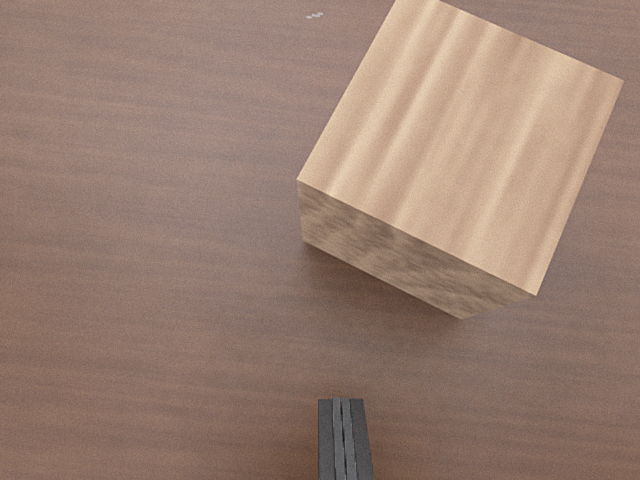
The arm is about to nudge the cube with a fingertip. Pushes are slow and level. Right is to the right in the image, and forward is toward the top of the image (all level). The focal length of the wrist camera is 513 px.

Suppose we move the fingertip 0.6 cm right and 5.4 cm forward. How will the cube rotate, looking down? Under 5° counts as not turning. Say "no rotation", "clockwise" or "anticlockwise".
clockwise

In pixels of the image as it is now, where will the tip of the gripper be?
[363, 191]
